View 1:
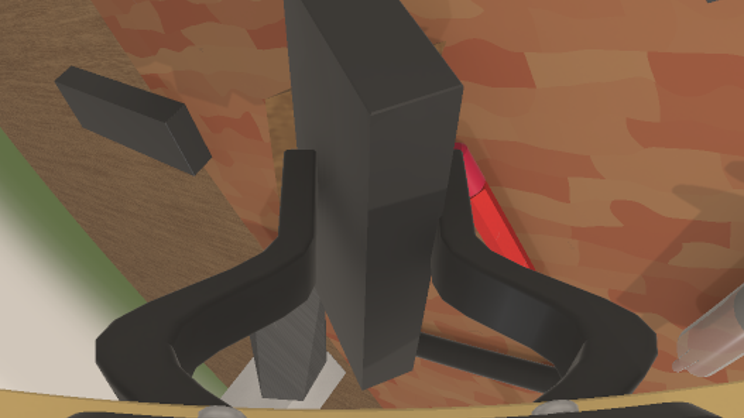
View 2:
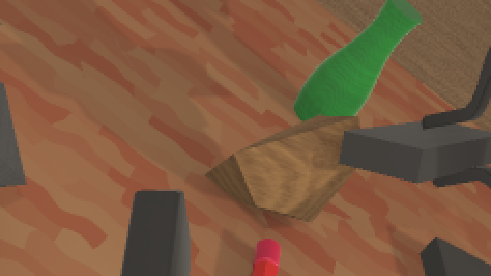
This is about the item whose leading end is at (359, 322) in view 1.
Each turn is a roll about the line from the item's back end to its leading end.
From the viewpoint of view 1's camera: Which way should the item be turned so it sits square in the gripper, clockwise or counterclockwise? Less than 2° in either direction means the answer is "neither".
clockwise
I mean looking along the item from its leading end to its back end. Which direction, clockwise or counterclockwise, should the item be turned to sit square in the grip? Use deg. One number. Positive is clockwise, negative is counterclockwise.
-22
